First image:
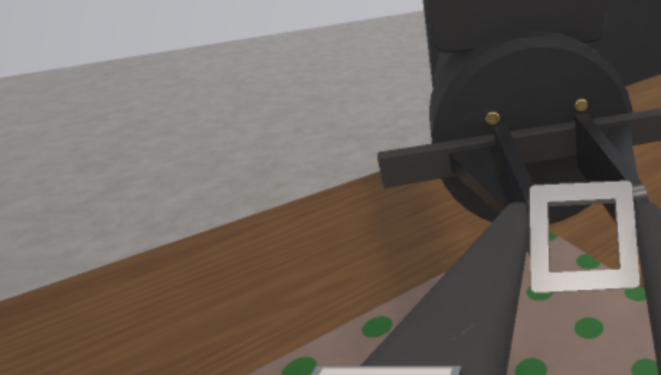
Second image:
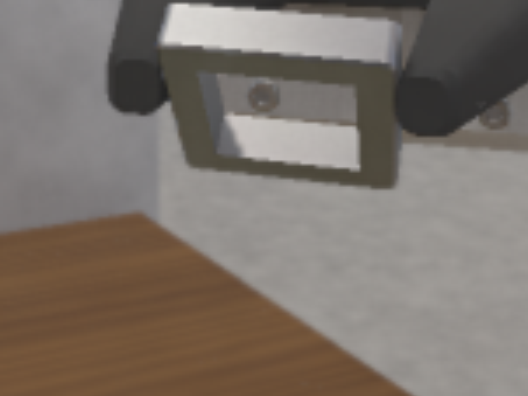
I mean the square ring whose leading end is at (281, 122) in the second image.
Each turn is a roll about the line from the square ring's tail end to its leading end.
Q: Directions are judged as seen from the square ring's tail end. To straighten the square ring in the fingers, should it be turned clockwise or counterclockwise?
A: clockwise
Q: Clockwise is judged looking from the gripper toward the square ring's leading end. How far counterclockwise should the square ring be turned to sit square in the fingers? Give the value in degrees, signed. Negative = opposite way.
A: -3
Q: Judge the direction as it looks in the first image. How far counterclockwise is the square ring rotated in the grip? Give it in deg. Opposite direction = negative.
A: +3
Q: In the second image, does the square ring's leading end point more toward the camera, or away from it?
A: toward
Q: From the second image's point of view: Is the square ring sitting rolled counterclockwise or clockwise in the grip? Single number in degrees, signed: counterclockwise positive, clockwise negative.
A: -3
